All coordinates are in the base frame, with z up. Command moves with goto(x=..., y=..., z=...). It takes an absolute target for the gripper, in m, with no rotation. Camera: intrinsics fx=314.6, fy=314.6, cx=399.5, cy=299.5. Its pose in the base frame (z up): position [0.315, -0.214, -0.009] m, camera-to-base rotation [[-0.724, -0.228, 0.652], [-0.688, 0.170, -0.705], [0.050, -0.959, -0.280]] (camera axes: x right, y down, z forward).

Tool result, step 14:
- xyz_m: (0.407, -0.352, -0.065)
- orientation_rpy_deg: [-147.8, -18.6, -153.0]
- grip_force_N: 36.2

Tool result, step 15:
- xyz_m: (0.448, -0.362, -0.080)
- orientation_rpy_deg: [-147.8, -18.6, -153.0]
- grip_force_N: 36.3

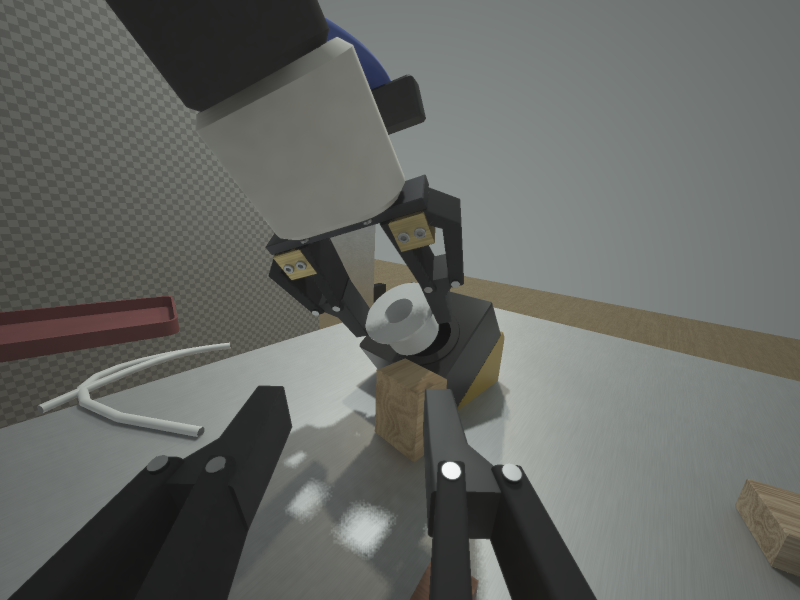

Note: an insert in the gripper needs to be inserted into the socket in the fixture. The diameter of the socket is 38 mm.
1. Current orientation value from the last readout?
[-147.8, -18.6, -153.0]
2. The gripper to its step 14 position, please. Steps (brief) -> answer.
Now at (0.448, -0.362, -0.080)
Move by (-0.041, 0.010, 0.015)
x: 0.448 - 0.041 = 0.407
y: -0.362 + 0.010 = -0.352
z: -0.080 + 0.015 = -0.065
Answer: goto(x=0.407, y=-0.352, z=-0.065)
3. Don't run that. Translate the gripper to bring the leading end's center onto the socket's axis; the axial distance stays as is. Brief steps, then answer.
Now at (0.448, -0.362, -0.080)
Move by (0.000, -0.007, 0.005)
x: 0.448 + 0.000 = 0.448
y: -0.362 - 0.007 = -0.369
z: -0.080 + 0.005 = -0.075
Answer: goto(x=0.448, y=-0.369, z=-0.075)
